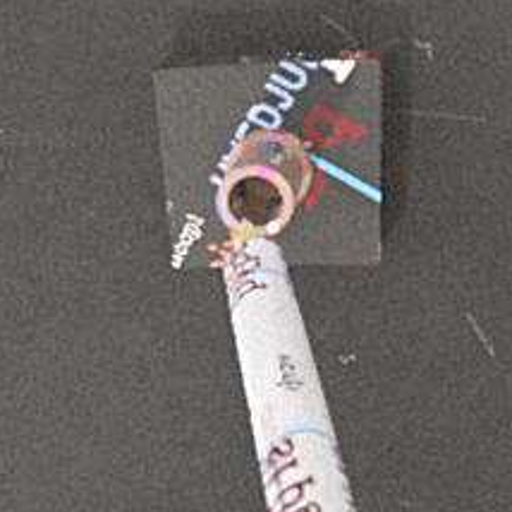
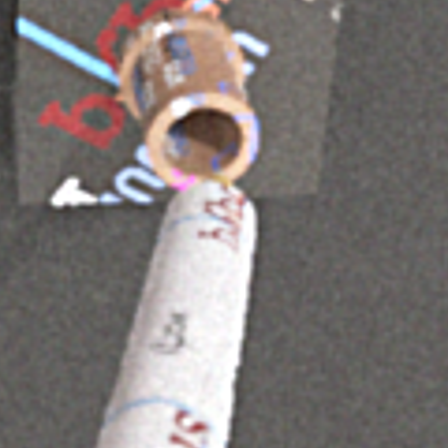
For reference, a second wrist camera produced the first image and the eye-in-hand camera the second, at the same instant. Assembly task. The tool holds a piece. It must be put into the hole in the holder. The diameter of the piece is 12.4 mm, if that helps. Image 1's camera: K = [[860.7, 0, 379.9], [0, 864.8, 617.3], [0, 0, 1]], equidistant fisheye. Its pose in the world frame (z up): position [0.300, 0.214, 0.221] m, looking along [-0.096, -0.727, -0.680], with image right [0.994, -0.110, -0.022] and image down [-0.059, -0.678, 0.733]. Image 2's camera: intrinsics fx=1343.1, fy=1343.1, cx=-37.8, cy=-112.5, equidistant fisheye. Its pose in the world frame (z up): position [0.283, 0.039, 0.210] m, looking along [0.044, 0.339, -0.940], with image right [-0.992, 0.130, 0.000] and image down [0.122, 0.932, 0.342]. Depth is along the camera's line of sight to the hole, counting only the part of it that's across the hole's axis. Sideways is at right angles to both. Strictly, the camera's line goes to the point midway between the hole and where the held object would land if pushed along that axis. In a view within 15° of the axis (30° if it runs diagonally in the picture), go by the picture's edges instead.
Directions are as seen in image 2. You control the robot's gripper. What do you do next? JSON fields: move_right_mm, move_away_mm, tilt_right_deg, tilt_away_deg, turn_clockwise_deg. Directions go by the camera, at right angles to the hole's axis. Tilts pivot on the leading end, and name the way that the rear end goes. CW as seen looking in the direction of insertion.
{"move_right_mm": -1.0, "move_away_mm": 0.5, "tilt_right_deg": 11, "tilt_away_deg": 14, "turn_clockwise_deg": 0}
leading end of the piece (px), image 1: [244, 221]
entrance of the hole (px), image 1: [254, 201]
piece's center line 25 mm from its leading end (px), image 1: [258, 282]
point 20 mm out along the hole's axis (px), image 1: [240, 233]
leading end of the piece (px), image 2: [219, 173]
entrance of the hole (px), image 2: [203, 142]
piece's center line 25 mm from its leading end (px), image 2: [205, 243]
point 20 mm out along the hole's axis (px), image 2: [224, 213]
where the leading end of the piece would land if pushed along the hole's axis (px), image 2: [208, 138]
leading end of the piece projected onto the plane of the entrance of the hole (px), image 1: [251, 205]
